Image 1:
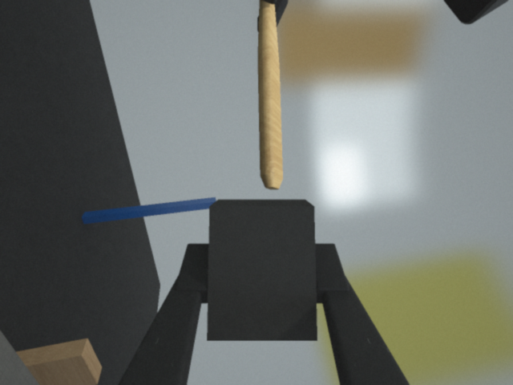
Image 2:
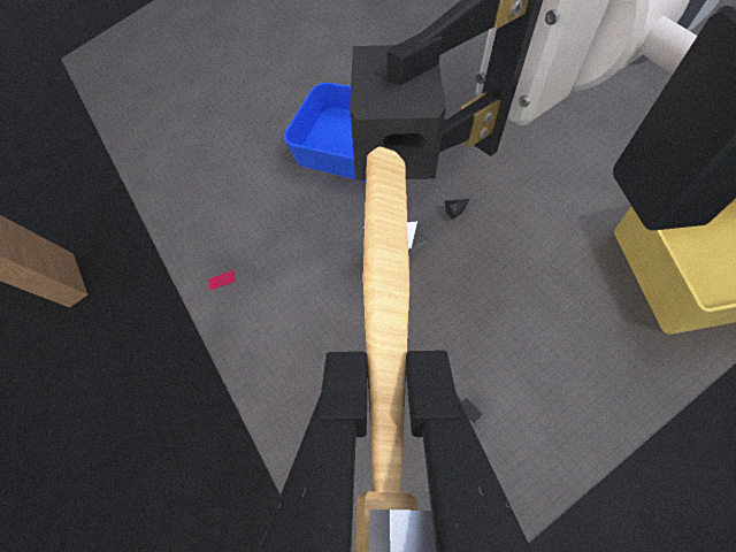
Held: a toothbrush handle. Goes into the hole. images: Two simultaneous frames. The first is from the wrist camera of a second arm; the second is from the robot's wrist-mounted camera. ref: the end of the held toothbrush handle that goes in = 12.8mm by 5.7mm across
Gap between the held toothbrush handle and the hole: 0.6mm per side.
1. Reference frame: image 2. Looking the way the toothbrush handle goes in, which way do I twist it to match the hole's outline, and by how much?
Counterclockwise, 24°
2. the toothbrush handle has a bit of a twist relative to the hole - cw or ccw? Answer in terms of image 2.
cw
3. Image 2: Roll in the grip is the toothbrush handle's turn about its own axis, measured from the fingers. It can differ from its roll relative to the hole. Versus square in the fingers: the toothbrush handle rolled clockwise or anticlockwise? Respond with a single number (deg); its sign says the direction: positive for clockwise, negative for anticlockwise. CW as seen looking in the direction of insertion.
24
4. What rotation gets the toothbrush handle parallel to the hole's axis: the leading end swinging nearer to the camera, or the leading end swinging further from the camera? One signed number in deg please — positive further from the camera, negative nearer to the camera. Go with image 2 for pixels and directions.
1
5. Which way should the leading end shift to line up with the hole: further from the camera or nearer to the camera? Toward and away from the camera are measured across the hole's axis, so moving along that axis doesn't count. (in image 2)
further
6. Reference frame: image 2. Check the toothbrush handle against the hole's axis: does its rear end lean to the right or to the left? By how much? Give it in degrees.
left, 1°
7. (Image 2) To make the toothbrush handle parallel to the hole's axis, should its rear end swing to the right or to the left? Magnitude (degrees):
right, 1°
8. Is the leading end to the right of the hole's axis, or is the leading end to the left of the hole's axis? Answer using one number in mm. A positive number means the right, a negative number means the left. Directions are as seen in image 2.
-5.9
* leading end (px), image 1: (272, 188)
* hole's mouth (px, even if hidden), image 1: (272, 202)
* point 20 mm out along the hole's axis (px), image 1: (272, 143)
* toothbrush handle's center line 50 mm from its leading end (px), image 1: (268, 57)
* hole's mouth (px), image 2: (403, 142)
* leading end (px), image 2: (386, 153)
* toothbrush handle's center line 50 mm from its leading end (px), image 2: (386, 288)
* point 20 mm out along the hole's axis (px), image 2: (406, 186)
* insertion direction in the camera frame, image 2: [0.01, -0.85, 0.53]
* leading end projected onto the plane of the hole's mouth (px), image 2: (385, 142)
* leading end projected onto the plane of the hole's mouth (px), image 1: (272, 203)
